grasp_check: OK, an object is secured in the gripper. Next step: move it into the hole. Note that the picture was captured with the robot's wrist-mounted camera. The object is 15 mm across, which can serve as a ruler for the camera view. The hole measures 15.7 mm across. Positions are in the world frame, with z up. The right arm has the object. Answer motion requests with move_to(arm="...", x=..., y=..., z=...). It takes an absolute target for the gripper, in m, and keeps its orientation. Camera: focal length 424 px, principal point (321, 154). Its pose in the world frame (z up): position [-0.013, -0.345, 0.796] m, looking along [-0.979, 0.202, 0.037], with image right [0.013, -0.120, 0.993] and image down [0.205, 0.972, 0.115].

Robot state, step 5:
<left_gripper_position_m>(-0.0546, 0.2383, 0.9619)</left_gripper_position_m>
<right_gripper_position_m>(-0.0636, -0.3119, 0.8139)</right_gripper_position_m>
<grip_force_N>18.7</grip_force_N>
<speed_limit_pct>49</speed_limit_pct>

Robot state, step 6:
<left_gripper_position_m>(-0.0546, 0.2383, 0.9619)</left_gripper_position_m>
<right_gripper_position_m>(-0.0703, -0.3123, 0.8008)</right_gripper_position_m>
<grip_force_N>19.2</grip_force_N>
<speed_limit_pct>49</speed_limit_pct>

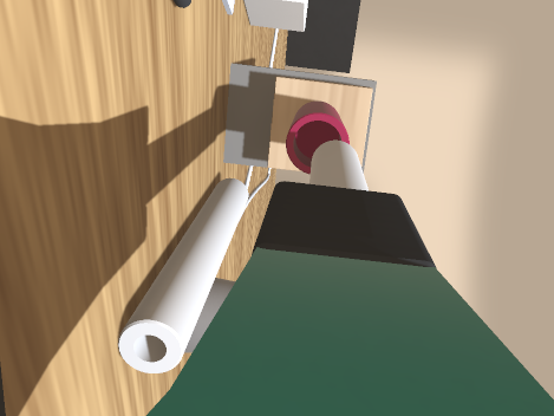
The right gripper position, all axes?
(-0.0703, -0.3123, 0.8008)
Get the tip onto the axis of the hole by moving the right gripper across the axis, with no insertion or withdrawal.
move_to(arm="right", x=-0.0703, y=-0.3168, z=0.7947)
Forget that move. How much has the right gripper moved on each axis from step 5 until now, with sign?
(-0.0067, -0.0004, -0.0131)
